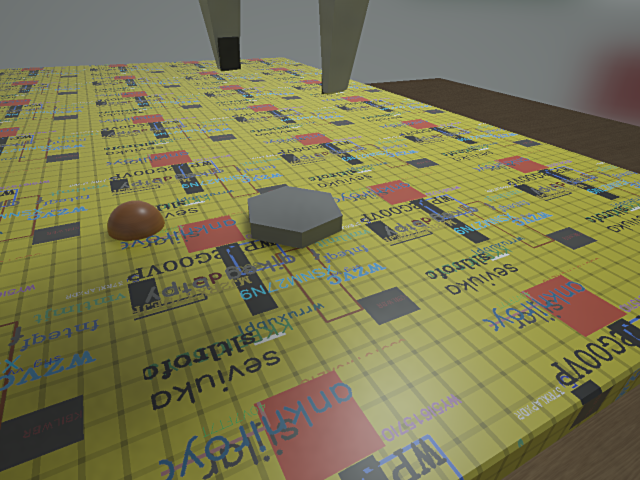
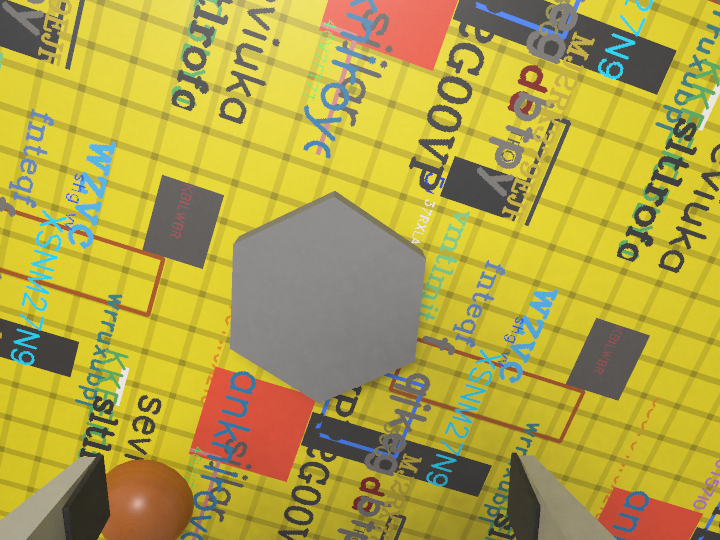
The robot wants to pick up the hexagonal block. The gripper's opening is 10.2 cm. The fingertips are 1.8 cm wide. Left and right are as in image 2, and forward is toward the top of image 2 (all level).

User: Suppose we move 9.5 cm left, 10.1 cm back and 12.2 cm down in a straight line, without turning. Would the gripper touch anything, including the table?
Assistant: Yes
